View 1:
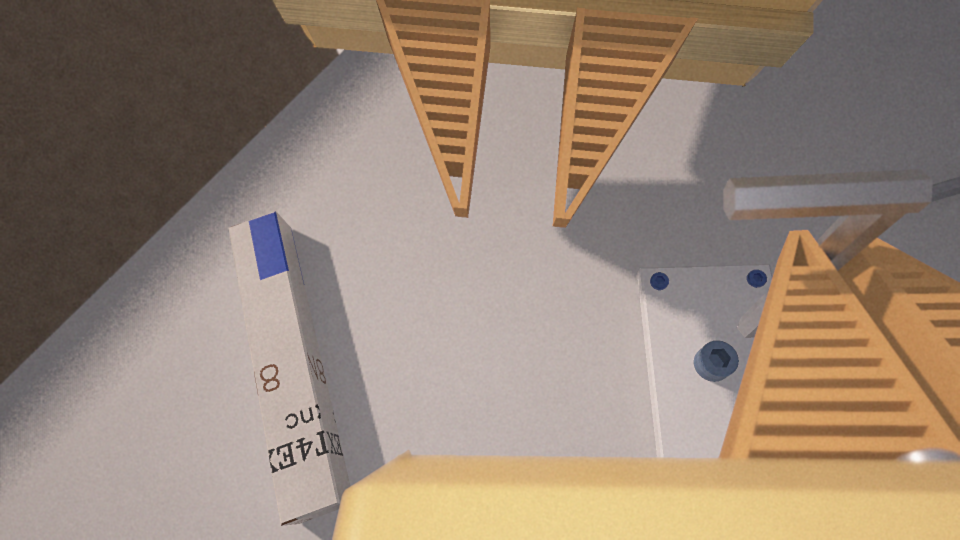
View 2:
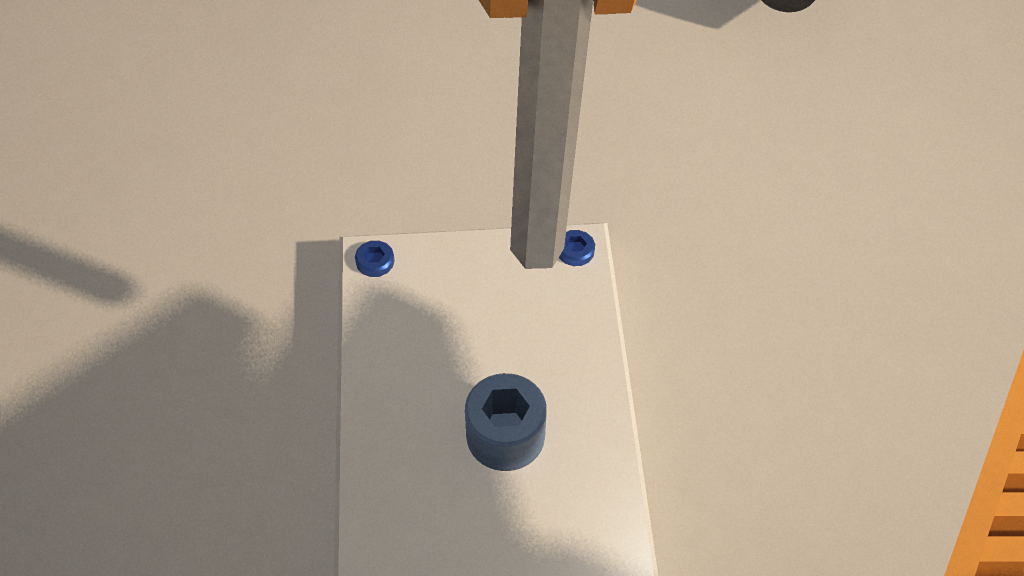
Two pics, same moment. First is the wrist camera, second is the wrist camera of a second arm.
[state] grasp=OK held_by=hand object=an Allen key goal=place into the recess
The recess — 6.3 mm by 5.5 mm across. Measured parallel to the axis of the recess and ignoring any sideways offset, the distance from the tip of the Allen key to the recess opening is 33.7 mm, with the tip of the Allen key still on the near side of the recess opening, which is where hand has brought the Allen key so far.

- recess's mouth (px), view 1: (719, 358)
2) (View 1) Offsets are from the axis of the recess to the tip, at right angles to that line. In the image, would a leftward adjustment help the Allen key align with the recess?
No
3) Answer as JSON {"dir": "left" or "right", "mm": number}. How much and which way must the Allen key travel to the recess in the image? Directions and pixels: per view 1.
{"dir": "right", "mm": 3.3}
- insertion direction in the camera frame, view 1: [0.10, 0.38, 0.92]
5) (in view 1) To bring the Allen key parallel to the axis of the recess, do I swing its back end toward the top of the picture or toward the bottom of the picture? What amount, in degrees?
down, 1°
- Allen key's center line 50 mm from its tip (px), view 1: (854, 230)
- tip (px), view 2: (536, 250)
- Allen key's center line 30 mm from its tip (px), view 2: (553, 49)
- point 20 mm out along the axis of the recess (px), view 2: (506, 326)
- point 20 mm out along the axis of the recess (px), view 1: (743, 339)
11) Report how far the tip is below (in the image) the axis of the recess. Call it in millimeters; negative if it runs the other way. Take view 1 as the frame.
0.7
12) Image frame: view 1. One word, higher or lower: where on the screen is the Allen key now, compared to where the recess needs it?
lower
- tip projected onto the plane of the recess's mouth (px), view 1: (708, 360)
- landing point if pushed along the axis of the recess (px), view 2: (530, 401)
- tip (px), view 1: (748, 327)
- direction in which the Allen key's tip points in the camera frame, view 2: [-0.03, 0.55, 0.84]
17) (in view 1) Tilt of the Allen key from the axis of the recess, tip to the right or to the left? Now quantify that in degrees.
right, 1°
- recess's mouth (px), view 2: (505, 407)
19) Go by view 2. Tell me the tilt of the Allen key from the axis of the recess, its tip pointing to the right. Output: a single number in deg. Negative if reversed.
-1
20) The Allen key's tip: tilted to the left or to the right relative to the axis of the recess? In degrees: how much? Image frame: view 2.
left, 1°
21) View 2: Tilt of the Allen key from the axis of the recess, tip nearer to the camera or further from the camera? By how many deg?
further, 1°
